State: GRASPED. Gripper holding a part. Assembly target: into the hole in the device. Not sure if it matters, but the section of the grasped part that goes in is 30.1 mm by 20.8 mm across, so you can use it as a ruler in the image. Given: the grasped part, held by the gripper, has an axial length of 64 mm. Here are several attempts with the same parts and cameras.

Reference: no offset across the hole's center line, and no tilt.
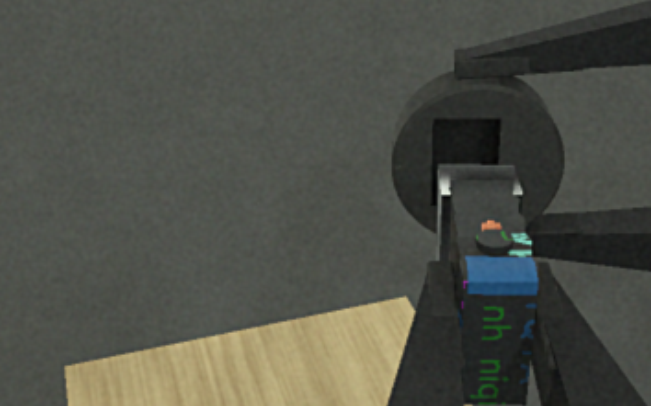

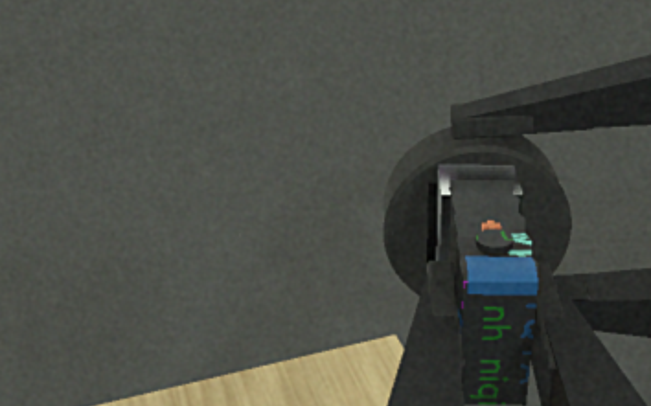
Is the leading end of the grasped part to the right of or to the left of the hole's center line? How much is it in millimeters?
right, 3.8 mm
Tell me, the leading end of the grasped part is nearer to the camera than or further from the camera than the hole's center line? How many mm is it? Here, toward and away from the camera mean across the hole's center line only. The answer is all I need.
nearer, 8.0 mm
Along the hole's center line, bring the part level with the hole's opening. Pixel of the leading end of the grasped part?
(471, 203)
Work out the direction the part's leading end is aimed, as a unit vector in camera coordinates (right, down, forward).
[0.02, -0.46, 0.89]

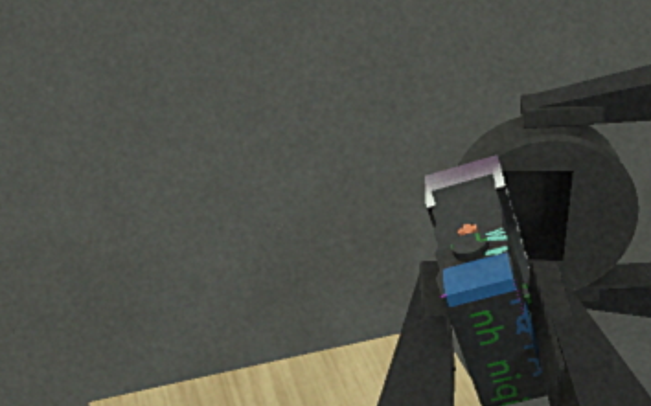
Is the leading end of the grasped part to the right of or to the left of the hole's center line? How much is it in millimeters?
left, 15.8 mm
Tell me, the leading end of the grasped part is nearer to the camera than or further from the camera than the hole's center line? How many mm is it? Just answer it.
nearer, 13.7 mm
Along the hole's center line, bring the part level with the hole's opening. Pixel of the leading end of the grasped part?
(471, 190)
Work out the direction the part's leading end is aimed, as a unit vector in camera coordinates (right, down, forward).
[0.03, -0.48, 0.88]
